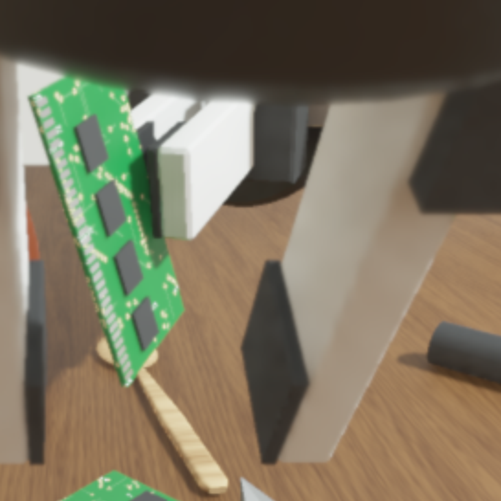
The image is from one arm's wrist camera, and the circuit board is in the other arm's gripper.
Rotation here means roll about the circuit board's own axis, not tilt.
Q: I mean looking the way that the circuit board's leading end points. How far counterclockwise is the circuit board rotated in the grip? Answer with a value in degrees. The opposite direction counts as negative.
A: -13

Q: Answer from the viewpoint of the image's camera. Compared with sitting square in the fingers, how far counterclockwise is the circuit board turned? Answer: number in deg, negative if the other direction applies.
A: 13

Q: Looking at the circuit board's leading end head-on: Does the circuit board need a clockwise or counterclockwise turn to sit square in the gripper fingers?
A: Clockwise
